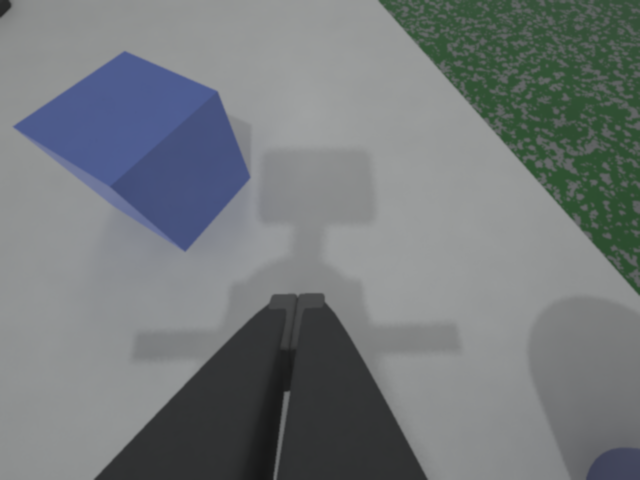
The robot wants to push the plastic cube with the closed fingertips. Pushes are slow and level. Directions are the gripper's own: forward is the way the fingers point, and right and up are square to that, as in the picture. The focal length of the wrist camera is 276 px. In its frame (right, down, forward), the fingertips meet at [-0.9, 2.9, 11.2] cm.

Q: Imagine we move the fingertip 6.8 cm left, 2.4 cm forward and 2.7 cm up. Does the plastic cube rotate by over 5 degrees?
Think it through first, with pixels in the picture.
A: The push goes from [298, 310] to [153, 236].
In the picture, it goes mostly left.
The center of mass is at [156, 157]. Projected to the push's height, it's at [171, 176].
The push's line passes below the center of mass.
Pushing left, below the center of mass, turns it clockwise.
Answer: Yes.
